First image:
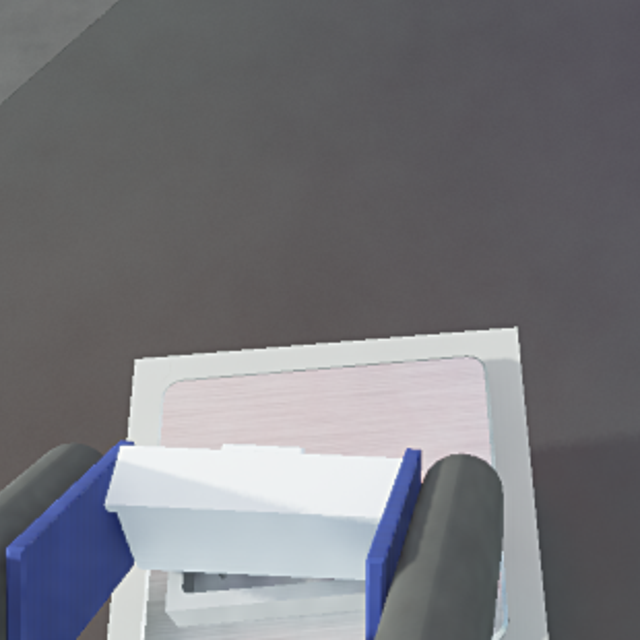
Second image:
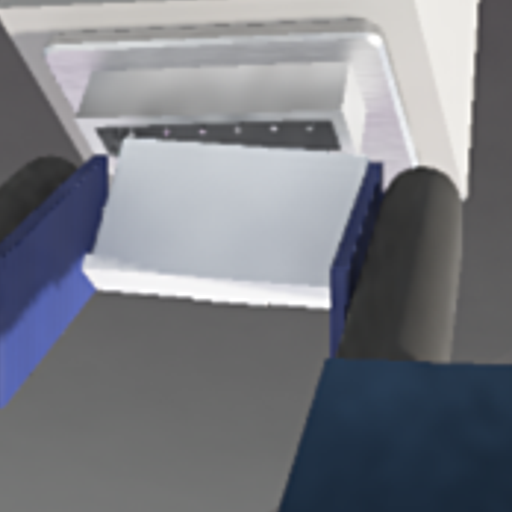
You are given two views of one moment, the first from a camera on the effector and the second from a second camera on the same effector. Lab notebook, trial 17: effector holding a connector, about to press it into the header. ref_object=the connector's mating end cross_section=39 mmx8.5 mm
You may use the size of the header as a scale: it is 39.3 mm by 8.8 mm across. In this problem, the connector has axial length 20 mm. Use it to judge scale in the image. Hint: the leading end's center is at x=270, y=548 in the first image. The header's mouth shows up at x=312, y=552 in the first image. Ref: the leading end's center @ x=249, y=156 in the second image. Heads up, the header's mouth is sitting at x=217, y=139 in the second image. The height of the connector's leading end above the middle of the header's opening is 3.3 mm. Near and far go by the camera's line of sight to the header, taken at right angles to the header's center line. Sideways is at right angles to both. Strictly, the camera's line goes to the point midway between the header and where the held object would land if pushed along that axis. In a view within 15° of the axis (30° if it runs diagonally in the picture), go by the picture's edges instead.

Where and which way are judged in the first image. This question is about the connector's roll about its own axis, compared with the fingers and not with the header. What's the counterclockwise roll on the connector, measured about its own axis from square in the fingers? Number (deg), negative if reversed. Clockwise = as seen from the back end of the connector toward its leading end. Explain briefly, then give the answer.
Across its leading end, its midline runs from x=142, y=542 to x=398, y=554
Square in the fingers, that would run from x=142, y=542 to x=398, y=555
So it's rolled about 0°
Final answer: 0

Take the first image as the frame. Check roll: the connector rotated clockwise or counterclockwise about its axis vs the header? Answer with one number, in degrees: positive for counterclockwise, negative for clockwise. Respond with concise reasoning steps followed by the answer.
Across its leading end, its midline runs from x=142, y=542 to x=398, y=554
Matched to the header, that would run from x=139, y=557 to x=399, y=539
So it's rolled about 7° clockwise
Final answer: -7

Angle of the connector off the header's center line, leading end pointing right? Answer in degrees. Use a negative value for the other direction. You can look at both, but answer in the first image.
-7

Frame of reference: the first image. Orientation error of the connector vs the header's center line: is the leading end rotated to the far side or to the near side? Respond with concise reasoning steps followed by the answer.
If it were straight, the connector would be seen about 19° from end-on
It's seen about 27° from end-on
Its back end leans 27 - 19 = 8° to the far side, so its leading end points to the near side
Final answer: Near side

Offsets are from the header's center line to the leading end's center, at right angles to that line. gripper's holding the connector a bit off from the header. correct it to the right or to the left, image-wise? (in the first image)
to the right
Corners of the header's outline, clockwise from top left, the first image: x=185, y=534, x=438, y=512, x=441, y=570, x=181, y=594
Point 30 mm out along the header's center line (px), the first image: x=283, y=485
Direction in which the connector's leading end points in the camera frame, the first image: [-0.02, 0.74, 0.67]
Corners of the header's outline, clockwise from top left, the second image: x=92, y=126, x=331, y=118, x=342, y=151, x=110, y=158
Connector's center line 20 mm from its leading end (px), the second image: x=223, y=288
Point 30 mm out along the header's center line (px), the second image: x=173, y=324
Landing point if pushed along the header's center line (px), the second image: x=253, y=138
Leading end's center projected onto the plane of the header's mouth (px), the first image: x=273, y=555

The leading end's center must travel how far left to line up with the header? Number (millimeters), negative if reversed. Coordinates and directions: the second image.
5.5

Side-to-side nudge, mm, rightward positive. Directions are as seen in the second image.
-5.5 mm
